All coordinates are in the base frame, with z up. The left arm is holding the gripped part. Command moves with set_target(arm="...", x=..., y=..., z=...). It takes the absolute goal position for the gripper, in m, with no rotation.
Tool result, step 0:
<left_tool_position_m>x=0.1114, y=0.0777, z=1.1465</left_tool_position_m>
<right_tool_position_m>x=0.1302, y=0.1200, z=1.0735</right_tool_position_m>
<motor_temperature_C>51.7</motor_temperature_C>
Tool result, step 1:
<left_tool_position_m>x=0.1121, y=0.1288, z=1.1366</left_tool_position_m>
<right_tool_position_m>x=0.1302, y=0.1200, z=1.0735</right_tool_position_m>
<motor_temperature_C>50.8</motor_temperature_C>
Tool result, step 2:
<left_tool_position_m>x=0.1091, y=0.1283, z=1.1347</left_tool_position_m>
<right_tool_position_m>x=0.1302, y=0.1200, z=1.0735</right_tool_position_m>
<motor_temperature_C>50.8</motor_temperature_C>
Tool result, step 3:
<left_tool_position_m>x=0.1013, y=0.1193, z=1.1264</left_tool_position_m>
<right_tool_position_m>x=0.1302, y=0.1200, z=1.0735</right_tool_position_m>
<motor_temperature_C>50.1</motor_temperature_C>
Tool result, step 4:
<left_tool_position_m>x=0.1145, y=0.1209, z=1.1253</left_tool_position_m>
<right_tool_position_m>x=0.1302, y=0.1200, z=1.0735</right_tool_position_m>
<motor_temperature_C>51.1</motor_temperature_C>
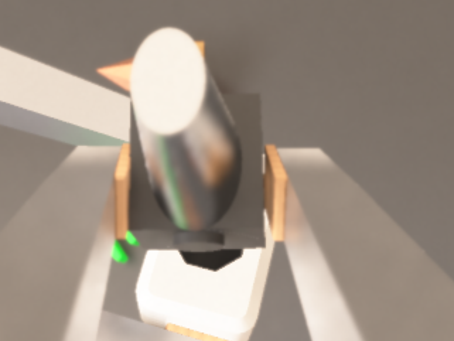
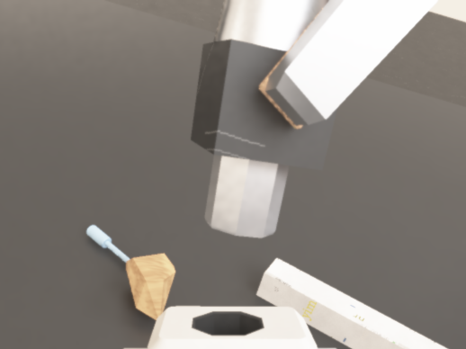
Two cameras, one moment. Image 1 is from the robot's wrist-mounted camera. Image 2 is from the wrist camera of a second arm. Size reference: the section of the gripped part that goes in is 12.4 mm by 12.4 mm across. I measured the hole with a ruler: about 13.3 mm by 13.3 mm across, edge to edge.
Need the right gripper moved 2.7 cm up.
set_target(arm="right", x=0.1302, y=0.1200, z=1.1005)
